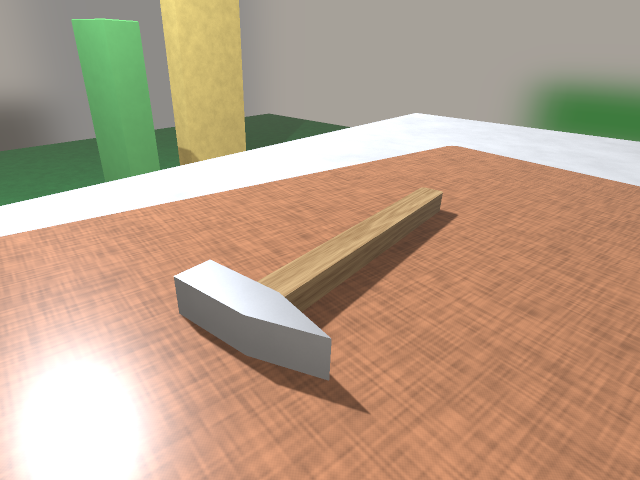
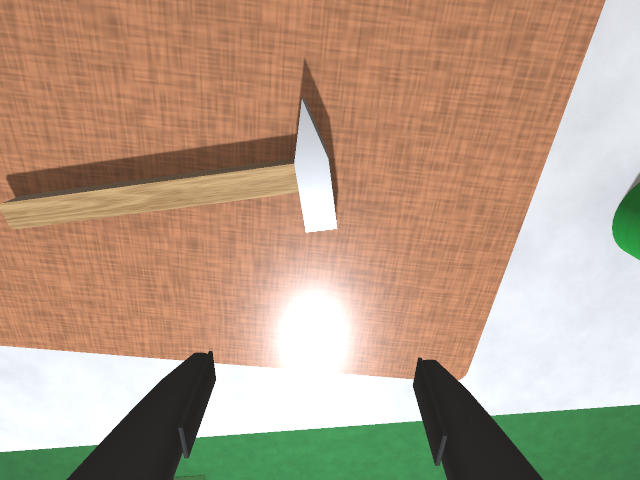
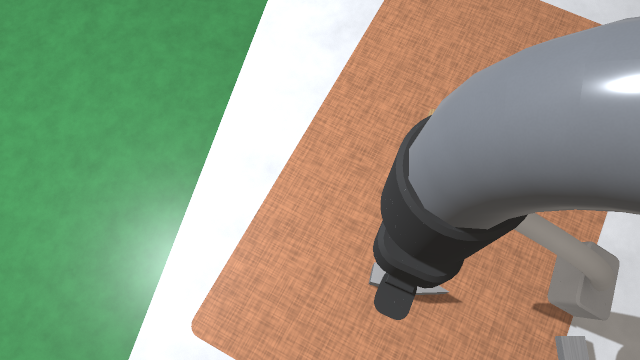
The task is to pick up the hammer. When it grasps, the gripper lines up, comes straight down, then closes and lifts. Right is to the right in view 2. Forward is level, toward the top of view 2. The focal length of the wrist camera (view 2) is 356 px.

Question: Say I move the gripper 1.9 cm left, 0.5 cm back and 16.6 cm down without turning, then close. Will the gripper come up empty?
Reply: No.
